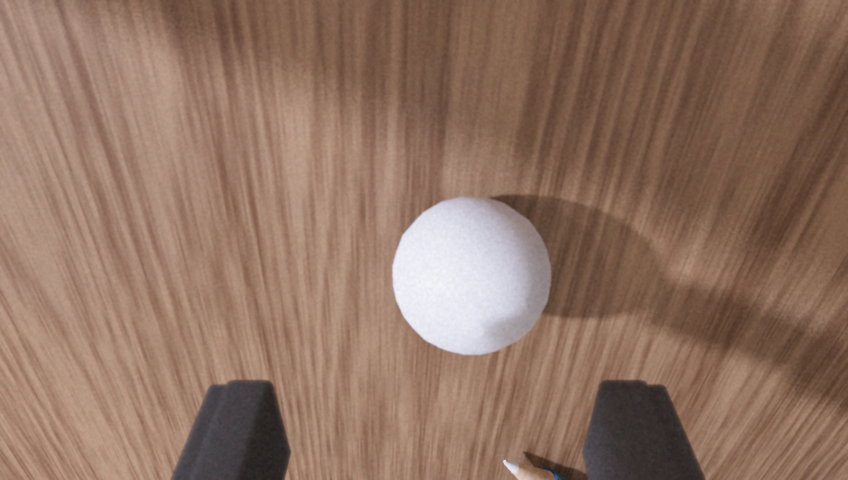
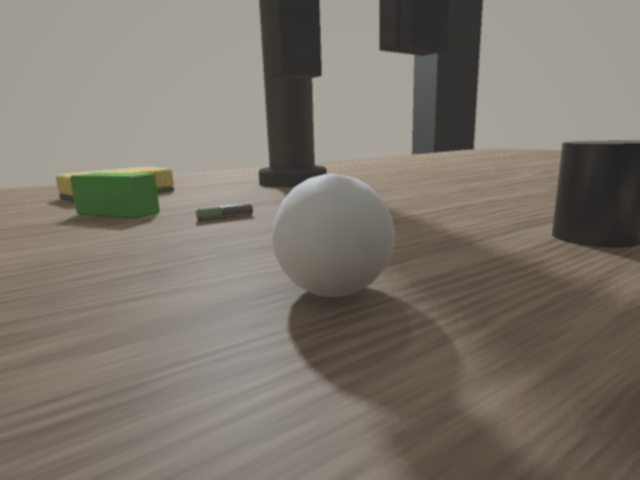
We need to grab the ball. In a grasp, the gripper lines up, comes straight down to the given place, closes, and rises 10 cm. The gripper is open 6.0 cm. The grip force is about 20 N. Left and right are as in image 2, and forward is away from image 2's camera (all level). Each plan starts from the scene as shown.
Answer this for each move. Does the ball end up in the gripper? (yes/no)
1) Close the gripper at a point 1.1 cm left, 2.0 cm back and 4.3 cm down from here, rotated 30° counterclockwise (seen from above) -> no
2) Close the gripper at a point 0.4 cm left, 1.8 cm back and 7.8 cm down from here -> yes
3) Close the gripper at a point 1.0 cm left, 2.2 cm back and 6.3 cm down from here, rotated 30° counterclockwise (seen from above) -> yes
